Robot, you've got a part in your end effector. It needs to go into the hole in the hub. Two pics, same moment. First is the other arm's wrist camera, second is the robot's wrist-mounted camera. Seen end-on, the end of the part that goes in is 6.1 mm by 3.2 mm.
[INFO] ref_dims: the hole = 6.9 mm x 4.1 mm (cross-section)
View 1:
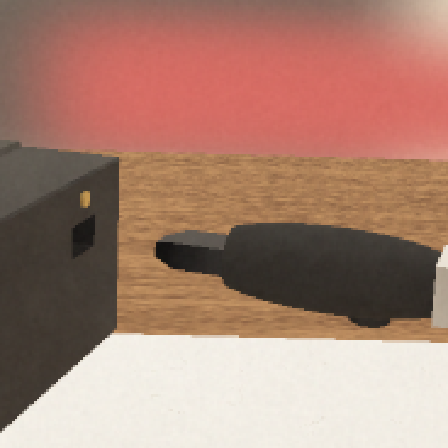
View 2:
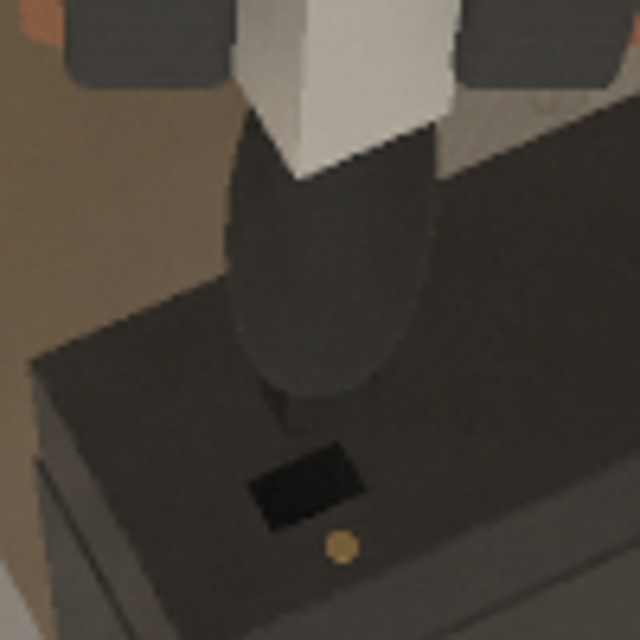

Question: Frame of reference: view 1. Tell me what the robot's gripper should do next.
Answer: It's lined up and straight, so slide it straight in.
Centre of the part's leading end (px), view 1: x=159, y=246
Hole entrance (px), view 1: x=83, y=236
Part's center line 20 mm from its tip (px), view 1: x=321, y=268
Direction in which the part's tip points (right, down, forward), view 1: [-0.94, -0.10, 0.33]
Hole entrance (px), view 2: x=306, y=487
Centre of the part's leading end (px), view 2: x=315, y=414
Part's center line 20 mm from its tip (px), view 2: x=329, y=238
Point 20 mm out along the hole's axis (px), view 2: x=318, y=331
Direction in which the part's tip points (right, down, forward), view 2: [0.01, 0.37, 0.93]
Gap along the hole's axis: 10.2 mm
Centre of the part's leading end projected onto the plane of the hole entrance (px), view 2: x=309, y=488
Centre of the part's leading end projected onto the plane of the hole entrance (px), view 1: x=82, y=235
